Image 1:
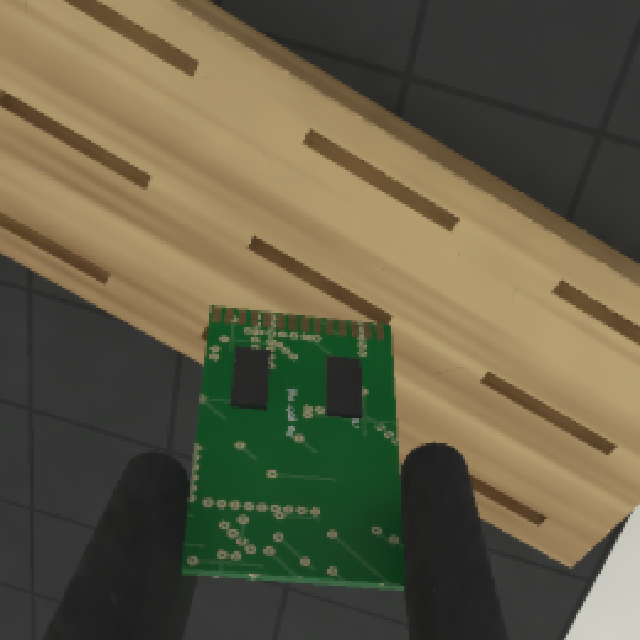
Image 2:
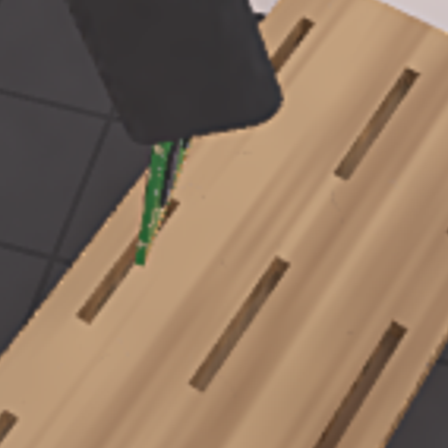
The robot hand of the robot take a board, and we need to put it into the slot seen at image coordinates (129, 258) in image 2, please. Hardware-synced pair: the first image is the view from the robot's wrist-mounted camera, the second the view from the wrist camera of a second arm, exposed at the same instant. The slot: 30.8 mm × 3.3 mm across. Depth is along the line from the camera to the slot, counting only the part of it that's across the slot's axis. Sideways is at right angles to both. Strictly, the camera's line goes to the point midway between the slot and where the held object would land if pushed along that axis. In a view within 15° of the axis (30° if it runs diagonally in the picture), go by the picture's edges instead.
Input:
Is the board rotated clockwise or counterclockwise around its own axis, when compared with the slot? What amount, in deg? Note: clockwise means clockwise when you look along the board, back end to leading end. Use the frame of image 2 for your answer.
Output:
Counterclockwise, 18 degrees
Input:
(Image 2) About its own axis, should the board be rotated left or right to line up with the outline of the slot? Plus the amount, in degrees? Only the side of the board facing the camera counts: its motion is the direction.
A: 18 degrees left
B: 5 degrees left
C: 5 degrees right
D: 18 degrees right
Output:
A
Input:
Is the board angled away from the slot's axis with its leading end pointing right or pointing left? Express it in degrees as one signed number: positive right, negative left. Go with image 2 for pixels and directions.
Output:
-11
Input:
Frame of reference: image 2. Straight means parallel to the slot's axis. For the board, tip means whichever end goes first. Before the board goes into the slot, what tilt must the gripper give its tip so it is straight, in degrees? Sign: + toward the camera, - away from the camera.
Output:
-12°
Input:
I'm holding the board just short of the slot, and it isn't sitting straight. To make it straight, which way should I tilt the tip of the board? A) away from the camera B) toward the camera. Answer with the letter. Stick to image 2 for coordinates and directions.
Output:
A
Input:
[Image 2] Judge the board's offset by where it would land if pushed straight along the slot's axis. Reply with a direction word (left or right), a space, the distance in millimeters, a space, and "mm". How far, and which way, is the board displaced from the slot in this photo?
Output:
right 7.3 mm
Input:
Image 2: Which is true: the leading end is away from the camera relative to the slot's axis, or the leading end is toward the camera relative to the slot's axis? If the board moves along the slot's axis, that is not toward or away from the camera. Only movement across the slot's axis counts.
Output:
Toward
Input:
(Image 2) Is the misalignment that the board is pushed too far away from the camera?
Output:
No
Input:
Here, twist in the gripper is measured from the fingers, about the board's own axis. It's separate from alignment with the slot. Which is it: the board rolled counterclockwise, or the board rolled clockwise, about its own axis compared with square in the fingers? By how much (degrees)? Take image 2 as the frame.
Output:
Clockwise, 11 degrees
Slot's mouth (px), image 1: [381, 181]
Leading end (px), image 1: [301, 318]
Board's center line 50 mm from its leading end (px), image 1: [294, 574]
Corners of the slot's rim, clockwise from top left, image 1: [309, 128], [460, 218], [450, 232], [301, 143]
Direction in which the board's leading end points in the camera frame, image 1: [-0.02, -0.74, 0.67]
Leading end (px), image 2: [163, 204]
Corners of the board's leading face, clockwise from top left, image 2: [181, 146], [190, 148], [143, 267], [134, 264]
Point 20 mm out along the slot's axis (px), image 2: [121, 205]
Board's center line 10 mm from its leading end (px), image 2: [170, 163]
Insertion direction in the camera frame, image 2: [0.03, 0.56, 0.83]
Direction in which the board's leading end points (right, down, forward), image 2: [-0.14, 0.73, 0.67]
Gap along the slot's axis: 32.6 mm
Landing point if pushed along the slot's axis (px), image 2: [171, 290]
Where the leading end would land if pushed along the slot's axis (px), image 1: [347, 222]
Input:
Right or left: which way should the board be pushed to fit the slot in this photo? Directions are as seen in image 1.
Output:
It should be pushed to the right.
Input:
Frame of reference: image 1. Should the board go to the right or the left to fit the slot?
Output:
It should go to the right.
